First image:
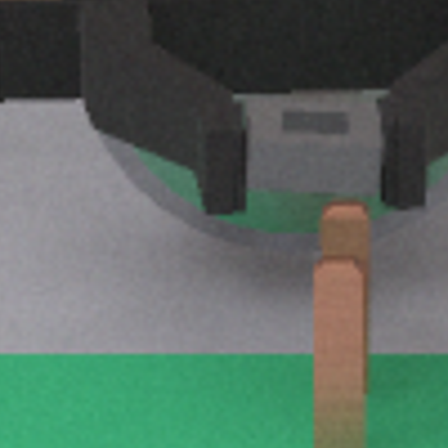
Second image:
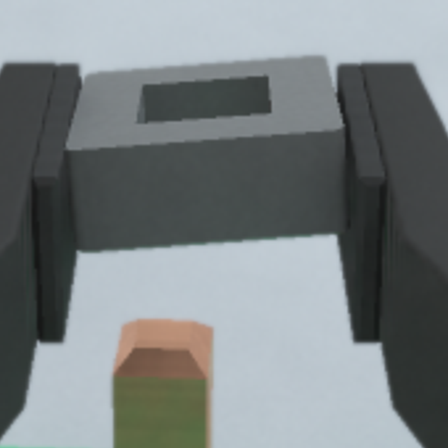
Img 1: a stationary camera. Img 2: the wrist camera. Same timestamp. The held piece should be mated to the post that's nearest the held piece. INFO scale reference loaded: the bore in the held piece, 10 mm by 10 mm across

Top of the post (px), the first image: (338, 259)
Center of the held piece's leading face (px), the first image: (311, 171)
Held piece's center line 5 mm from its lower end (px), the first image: (313, 140)
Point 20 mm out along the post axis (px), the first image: (337, 131)
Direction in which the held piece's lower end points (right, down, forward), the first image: [-0.01, 0.90, 0.43]
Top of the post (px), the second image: (163, 333)
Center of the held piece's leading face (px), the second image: (212, 196)
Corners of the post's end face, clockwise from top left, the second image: (139, 318), (192, 320), (188, 349), (134, 347)
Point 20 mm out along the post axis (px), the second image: (160, 109)
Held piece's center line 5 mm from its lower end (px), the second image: (207, 135)
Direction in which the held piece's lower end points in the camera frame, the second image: [0.08, 0.97, 0.23]
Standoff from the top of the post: 13.4 mm
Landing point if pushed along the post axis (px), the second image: (212, 345)
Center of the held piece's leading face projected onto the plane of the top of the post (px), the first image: (311, 257)

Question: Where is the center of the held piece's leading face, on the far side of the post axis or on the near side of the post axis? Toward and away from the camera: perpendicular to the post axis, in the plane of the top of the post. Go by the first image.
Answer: Far side

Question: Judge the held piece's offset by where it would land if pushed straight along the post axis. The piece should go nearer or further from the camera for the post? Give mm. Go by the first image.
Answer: Nearer, 1.7 mm.

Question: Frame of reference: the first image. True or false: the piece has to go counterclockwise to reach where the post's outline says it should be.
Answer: False.

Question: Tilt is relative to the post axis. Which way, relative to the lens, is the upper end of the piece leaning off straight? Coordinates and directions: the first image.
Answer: Toward the lens

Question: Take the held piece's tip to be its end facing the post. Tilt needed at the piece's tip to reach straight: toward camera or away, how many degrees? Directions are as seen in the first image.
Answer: Toward, 7°

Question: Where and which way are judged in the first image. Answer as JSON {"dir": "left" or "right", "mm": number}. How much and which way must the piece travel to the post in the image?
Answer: {"dir": "right", "mm": 4.1}

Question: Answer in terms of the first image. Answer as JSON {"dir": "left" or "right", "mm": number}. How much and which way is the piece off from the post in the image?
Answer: {"dir": "left", "mm": 4.1}

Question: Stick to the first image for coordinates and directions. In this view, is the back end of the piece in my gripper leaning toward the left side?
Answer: No

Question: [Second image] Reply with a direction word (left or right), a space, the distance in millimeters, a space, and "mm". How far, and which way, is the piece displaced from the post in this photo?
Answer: right 4.0 mm

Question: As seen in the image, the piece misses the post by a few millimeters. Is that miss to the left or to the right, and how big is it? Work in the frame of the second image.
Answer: To the right, 4.0 mm
